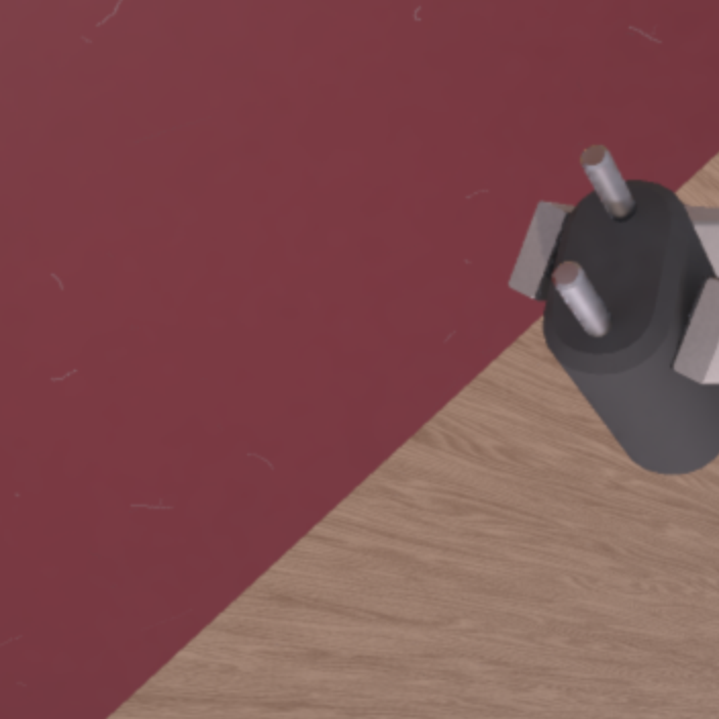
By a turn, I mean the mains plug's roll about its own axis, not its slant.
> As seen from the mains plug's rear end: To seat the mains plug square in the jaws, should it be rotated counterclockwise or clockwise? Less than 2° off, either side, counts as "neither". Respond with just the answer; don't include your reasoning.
counterclockwise

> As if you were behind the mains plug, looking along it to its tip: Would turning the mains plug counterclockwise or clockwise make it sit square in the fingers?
counterclockwise

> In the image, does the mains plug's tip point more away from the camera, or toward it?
toward

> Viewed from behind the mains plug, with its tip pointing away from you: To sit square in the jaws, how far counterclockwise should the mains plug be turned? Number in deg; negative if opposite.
22
